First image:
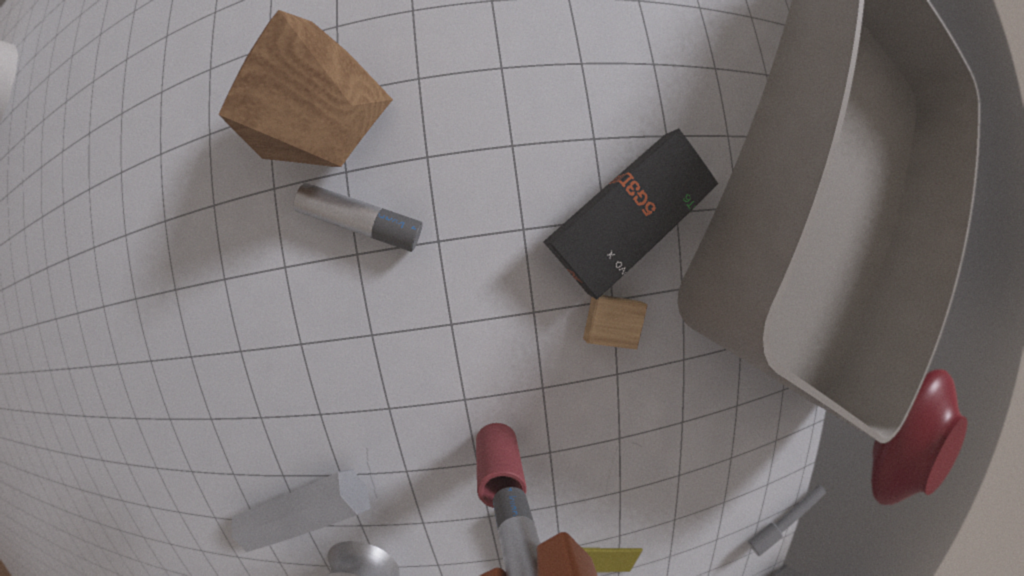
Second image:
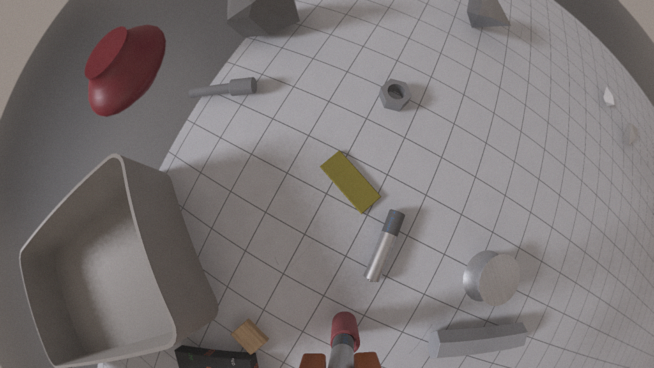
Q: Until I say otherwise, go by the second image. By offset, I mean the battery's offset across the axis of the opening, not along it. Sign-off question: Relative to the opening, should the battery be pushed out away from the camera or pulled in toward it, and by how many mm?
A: Out away from the camera, 2.2 mm

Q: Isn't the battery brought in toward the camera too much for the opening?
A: Yes

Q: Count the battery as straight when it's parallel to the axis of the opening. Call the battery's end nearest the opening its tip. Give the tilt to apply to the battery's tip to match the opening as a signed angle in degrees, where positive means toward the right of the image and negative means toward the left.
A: -2°

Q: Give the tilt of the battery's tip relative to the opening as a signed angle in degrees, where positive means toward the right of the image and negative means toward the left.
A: +2°

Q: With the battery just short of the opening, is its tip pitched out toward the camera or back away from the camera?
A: Back away from the camera

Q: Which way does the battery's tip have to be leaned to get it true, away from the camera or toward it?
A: Toward

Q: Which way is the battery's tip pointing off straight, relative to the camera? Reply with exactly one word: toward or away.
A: away

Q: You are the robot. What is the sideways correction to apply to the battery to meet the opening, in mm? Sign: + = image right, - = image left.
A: +1.0 mm
